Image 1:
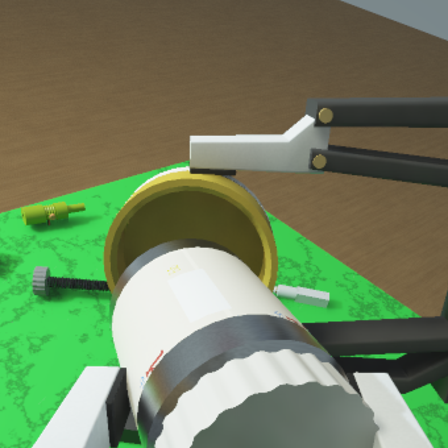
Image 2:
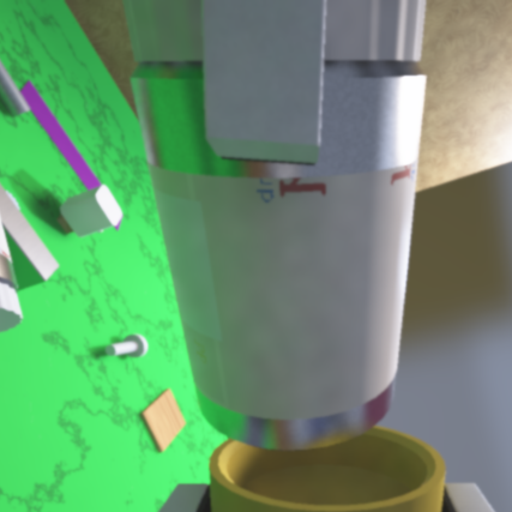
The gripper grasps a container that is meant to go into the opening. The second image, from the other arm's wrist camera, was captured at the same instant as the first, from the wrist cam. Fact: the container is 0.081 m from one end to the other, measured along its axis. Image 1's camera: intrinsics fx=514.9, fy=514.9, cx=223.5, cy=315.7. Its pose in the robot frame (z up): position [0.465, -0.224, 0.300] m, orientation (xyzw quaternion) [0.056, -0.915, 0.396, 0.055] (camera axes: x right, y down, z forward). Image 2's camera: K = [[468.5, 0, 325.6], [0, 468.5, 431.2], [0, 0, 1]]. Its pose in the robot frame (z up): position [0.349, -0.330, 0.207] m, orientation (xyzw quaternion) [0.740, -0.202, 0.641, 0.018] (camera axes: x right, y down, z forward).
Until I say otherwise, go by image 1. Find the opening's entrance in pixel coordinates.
[190, 267]
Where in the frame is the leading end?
[183, 307]
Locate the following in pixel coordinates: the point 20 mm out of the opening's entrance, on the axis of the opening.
[186, 288]
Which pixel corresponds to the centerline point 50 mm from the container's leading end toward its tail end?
[230, 391]
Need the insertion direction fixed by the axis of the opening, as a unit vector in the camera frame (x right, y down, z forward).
[0.01, -0.44, 0.90]
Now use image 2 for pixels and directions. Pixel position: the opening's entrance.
[327, 455]
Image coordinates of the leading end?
[296, 394]
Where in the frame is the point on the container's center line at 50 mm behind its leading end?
[286, 184]
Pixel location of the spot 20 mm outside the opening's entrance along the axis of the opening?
[328, 384]
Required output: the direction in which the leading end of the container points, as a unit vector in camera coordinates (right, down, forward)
[0.00, 0.79, 0.62]
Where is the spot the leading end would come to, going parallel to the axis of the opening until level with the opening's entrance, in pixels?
[296, 453]
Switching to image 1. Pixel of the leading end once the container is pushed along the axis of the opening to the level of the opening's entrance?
[187, 288]
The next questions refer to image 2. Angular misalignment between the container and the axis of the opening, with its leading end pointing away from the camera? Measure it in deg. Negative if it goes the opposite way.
19
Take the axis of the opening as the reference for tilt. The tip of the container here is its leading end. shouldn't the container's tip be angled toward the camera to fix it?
yes
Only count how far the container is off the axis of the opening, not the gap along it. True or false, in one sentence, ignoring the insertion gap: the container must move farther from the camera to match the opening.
False, it must not move farther from the camera.
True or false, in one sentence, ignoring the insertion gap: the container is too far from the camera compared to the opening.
True, it is too far from the camera.
